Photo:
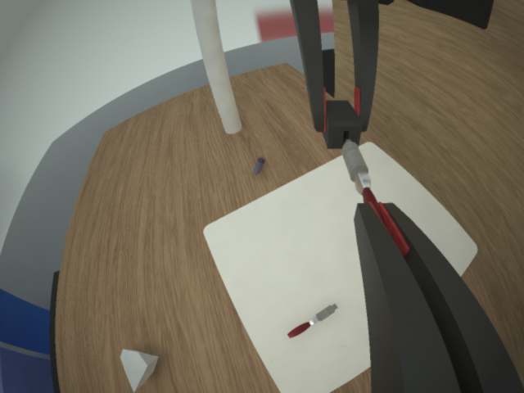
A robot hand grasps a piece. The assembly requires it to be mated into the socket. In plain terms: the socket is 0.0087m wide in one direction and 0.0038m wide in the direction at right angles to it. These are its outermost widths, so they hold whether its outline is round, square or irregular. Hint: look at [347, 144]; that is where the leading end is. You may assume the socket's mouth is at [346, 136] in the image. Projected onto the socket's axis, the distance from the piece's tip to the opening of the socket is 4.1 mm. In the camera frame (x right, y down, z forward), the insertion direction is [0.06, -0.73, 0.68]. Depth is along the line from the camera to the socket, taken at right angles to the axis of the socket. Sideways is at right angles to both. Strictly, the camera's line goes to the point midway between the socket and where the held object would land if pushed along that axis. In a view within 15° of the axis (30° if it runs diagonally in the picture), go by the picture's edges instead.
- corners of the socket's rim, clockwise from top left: [344, 131], [349, 131], [348, 141], [342, 141]
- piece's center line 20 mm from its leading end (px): [354, 162]
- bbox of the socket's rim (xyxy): [342, 131, 349, 141]
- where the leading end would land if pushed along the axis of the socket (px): [345, 141]
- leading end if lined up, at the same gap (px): [347, 139]
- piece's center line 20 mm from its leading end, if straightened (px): [354, 162]
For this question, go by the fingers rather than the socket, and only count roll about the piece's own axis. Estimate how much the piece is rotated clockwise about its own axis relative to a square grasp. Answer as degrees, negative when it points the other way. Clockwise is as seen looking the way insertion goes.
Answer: 0
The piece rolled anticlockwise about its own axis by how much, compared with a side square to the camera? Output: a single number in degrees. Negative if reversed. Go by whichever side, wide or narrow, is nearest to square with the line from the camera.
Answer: -30
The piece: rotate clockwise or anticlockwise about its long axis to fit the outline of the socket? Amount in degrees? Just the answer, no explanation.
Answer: anticlockwise, 3 deg
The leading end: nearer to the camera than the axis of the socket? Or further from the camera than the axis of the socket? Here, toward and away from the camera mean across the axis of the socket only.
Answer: further
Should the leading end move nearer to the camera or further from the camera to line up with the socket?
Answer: nearer
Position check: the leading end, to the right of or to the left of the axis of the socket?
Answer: left
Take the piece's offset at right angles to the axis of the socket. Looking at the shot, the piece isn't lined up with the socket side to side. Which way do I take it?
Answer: Right
